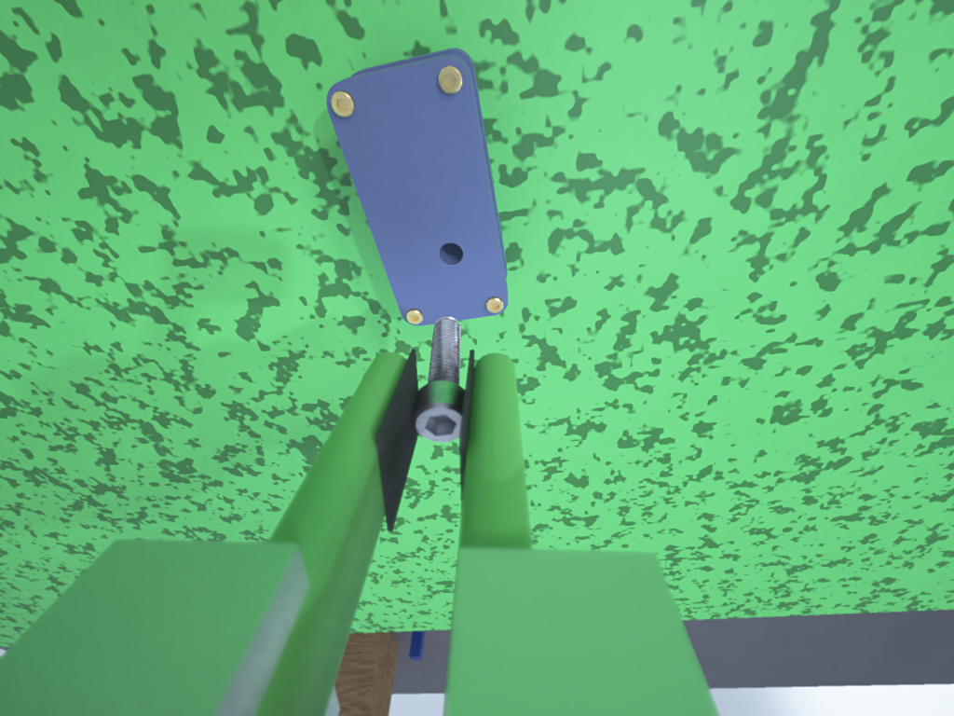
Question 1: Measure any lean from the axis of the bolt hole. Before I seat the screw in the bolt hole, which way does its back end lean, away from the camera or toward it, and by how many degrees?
Toward the camera, by 2 degrees.
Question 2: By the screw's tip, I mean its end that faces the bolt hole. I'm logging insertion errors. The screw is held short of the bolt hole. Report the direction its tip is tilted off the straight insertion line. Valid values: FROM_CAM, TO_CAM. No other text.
FROM_CAM
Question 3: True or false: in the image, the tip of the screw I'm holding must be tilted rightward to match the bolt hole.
True
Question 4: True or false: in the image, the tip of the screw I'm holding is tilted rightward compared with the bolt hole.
False
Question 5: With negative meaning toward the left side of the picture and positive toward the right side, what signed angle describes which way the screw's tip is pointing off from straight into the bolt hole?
-2°
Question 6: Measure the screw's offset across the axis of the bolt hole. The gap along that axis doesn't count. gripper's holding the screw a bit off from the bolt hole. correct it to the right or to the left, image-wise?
to the left
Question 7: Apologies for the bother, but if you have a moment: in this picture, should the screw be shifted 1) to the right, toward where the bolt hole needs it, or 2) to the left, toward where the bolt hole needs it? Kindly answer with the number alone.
2
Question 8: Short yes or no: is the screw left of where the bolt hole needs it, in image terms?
No
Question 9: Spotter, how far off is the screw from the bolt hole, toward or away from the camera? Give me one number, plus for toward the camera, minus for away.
-0.8 mm
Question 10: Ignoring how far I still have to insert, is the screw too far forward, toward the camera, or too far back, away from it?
It's too far back.
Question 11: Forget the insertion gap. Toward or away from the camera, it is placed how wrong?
Too far away from the camera
